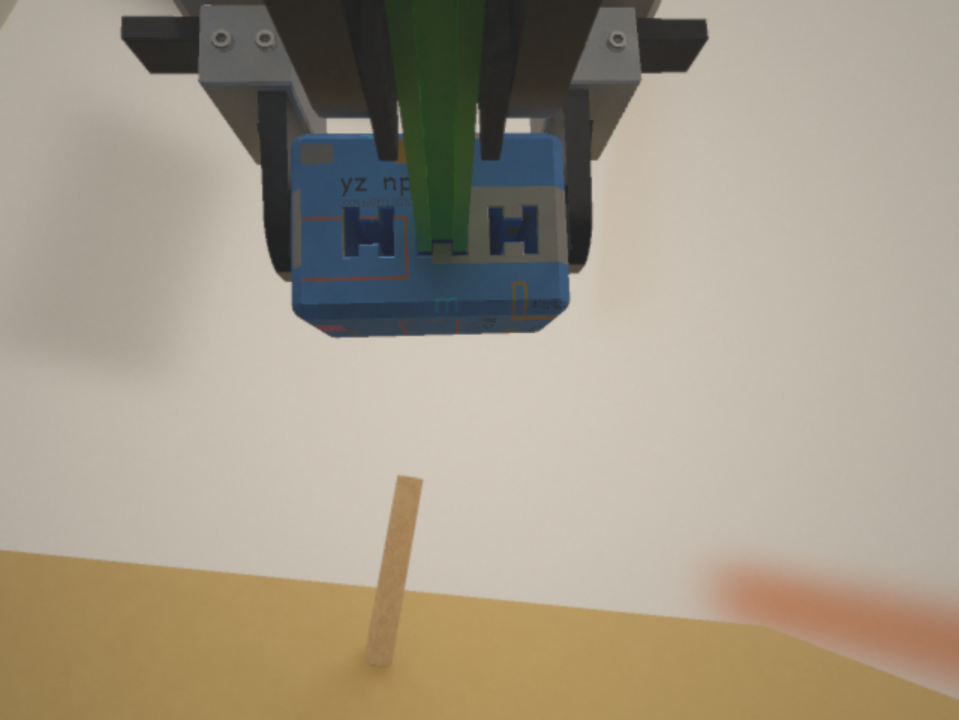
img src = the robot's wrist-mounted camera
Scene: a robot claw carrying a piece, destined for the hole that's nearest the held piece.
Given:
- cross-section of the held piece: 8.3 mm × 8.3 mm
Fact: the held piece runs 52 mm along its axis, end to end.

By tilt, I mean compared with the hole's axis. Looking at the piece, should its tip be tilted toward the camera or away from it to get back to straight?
away
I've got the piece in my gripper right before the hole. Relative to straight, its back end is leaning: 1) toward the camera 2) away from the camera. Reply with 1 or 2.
2
